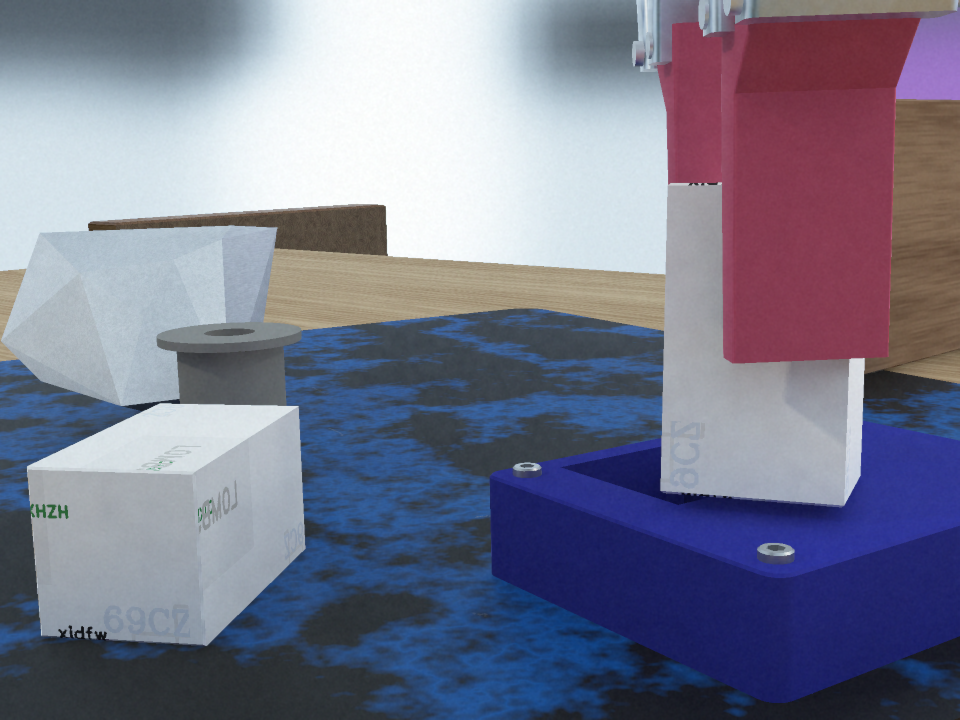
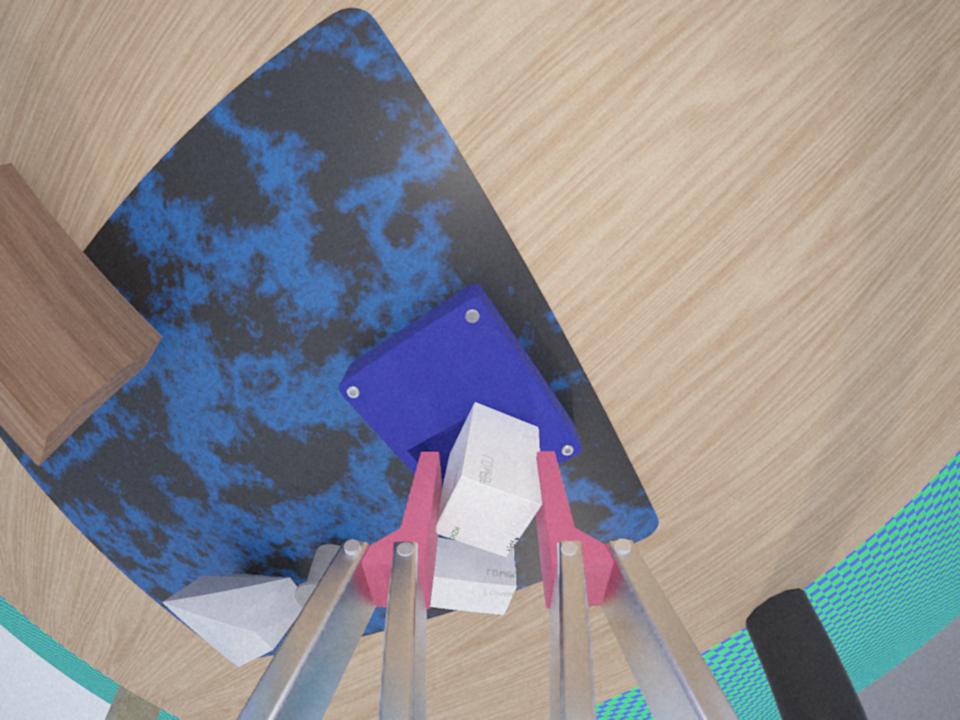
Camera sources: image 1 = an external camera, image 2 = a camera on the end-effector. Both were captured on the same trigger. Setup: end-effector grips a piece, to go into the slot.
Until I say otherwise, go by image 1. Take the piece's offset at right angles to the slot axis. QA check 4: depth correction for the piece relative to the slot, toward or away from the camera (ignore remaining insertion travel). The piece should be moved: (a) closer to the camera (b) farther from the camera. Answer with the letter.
b
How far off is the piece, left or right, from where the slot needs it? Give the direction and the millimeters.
13.3 mm right
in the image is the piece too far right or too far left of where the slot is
too far right
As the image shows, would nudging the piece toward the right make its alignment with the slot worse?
Yes
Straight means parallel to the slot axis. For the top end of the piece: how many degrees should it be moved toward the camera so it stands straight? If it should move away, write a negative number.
+5.2°
